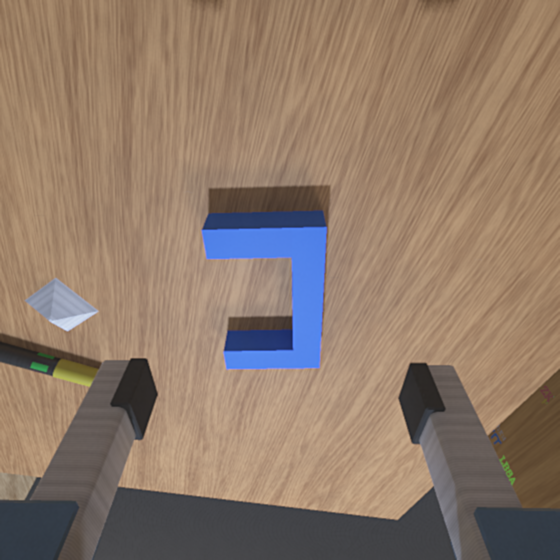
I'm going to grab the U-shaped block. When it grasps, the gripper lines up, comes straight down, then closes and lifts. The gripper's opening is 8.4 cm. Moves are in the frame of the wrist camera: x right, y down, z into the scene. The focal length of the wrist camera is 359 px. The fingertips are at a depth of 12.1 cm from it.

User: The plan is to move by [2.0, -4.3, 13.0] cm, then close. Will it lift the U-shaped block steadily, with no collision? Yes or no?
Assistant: Yes
